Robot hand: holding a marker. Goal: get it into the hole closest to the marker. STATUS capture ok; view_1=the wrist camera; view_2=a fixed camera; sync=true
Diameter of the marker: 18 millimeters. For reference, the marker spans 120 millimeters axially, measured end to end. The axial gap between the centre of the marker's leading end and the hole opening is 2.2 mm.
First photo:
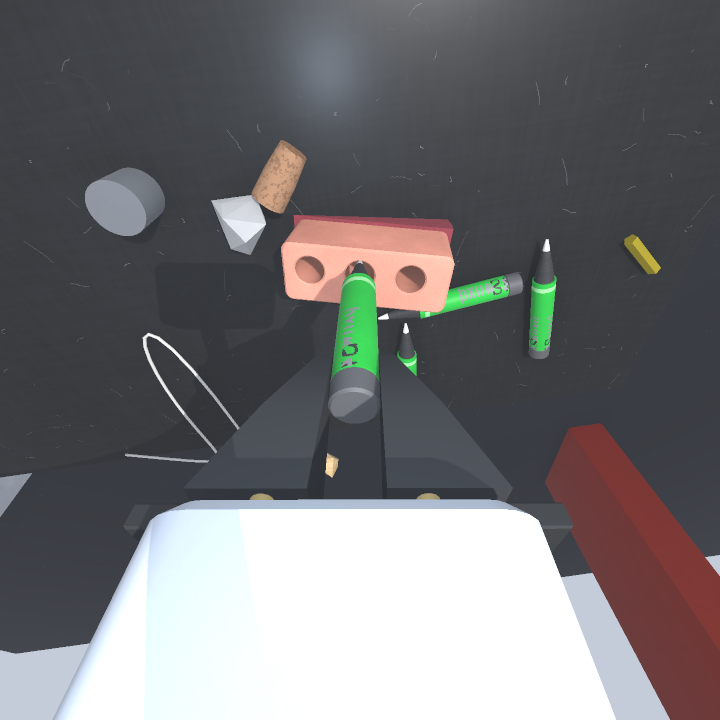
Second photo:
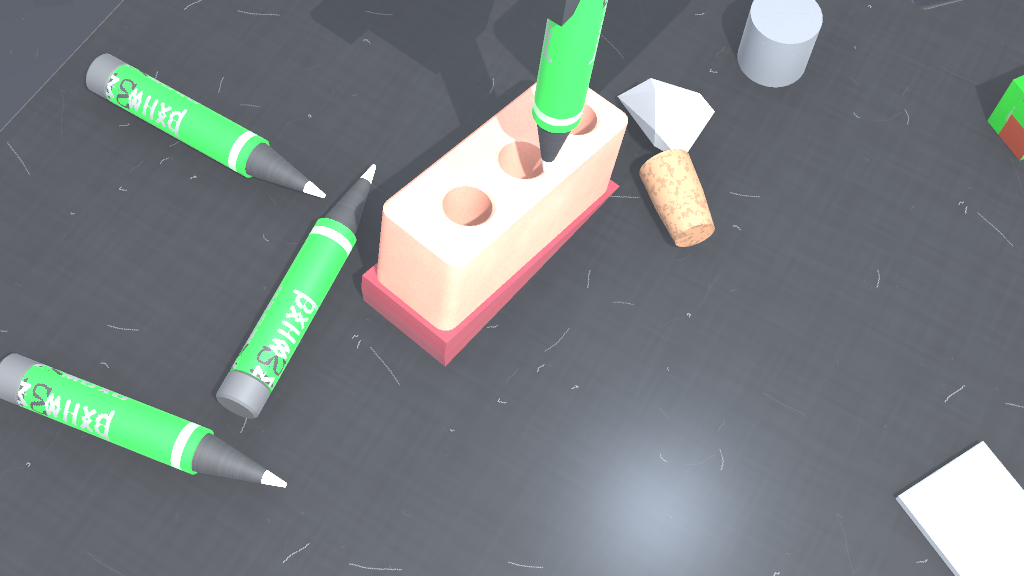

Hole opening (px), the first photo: (359, 275)
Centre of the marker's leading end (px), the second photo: (545, 170)
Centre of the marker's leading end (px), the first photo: (359, 261)
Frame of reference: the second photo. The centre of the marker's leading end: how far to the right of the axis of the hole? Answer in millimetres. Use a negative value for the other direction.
+10
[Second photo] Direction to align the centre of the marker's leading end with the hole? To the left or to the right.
Left
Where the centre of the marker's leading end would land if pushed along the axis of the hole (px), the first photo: (360, 259)
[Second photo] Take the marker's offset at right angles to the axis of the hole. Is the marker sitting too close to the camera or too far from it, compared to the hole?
Too close
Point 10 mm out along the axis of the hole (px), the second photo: (526, 141)
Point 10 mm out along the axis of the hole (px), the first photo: (357, 283)
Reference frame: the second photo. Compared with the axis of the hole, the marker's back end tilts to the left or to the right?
Left
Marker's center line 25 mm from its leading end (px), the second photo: (553, 130)
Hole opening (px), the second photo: (522, 158)
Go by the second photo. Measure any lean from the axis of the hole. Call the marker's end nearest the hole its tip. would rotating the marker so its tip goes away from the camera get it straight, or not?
no
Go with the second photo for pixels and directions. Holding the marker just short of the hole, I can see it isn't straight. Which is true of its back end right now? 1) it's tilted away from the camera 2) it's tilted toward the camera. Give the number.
2
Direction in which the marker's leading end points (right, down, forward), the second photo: [-0.09, 0.51, 0.86]
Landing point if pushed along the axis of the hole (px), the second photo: (544, 173)
